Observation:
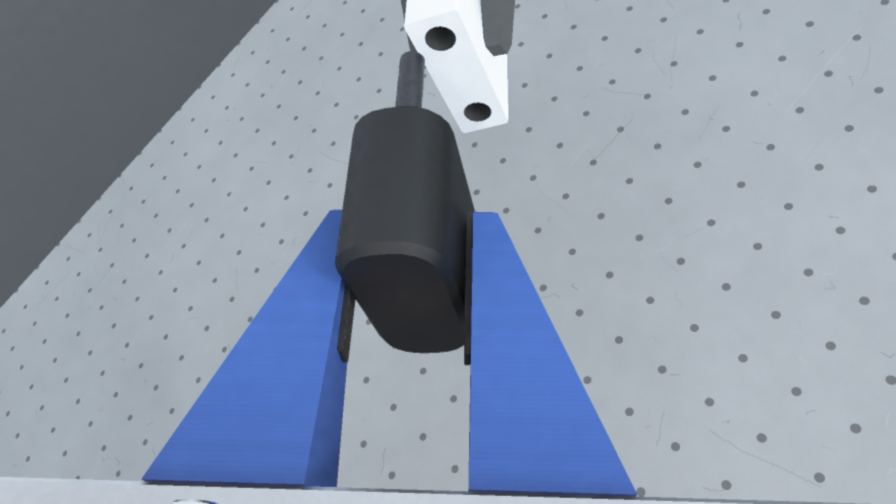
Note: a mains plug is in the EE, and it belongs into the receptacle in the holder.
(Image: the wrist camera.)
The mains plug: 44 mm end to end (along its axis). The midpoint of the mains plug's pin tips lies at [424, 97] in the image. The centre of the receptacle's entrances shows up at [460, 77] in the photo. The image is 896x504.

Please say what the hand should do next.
Twist the mains plug 11 degrees counterclockwise, as seen from its rear end. Shift the mains plug 6.3 mm right and 3.9 mm toward the camera. Then slide it straight in.
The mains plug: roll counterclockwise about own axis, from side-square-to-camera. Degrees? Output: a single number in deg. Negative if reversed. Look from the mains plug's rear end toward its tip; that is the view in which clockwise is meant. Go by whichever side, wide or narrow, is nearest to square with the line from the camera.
15
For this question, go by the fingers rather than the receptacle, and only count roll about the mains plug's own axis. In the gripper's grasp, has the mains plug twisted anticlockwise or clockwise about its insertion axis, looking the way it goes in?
Anticlockwise
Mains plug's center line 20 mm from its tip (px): [418, 184]
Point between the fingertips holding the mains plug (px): [414, 217]
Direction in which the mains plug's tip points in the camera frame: [0.03, -0.85, 0.52]
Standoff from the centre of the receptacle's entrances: 1.5 mm
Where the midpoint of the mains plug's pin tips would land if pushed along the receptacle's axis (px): [425, 91]
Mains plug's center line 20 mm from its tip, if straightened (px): [418, 184]
